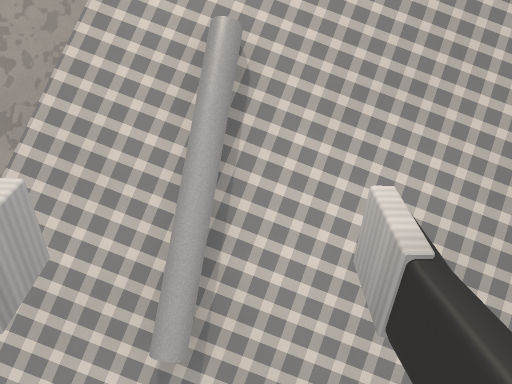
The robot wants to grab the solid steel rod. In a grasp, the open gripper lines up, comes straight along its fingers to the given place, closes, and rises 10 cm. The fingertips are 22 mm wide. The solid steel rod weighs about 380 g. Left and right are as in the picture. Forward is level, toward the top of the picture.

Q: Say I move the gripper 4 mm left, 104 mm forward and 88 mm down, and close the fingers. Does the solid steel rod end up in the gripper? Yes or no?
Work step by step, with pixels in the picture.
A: Open fingertips: [135, 24] and [294, 29]
Their height above the table: 30 mm
Way in: clear.
Between the pads: nothing. They close 6 mm short of it.
Answer: No
